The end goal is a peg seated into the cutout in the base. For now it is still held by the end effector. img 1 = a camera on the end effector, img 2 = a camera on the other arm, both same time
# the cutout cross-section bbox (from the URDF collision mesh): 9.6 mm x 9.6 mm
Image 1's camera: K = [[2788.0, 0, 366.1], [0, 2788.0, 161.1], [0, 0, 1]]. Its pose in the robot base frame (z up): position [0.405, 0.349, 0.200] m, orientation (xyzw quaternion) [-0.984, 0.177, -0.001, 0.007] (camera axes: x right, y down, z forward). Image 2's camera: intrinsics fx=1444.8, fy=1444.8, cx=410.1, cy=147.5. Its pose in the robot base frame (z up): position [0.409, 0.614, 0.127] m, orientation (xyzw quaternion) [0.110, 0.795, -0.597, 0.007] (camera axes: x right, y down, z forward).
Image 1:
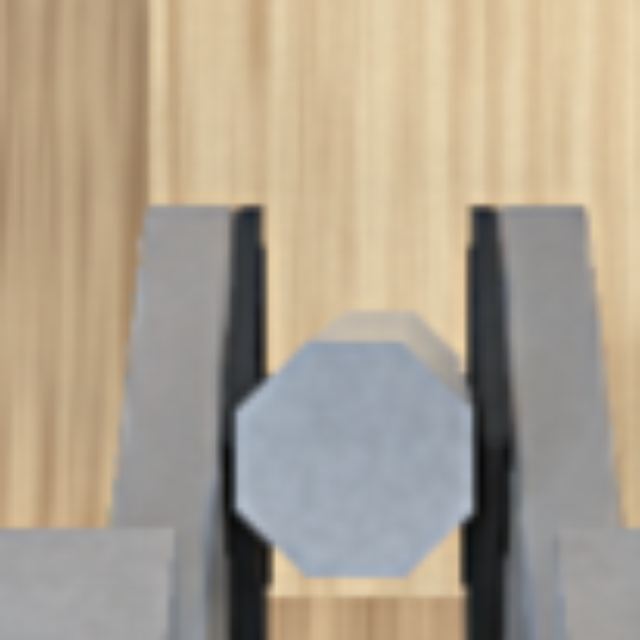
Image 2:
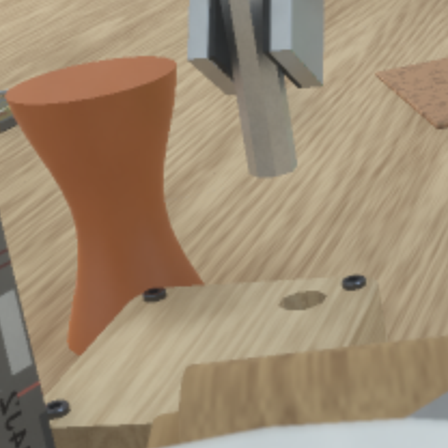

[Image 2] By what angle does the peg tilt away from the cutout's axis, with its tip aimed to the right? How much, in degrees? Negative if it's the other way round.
-1.1

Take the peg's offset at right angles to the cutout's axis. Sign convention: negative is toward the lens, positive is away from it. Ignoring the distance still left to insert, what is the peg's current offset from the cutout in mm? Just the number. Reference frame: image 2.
-4

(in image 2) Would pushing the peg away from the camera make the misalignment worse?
No
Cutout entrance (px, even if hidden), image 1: (379, 417)
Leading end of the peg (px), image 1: (380, 392)
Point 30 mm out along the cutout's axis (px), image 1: (382, 460)
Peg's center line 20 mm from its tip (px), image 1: (371, 415)
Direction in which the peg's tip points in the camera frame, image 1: [0.03, 0.03, 1.00]
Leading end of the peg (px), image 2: (273, 169)
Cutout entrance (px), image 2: (302, 300)
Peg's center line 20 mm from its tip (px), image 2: (258, 72)
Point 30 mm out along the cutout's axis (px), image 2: (277, 162)
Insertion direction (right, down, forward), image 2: [0.14, 0.95, 0.29]
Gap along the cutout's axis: 30 mm
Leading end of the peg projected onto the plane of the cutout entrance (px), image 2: (298, 308)
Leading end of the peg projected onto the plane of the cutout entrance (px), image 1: (378, 360)
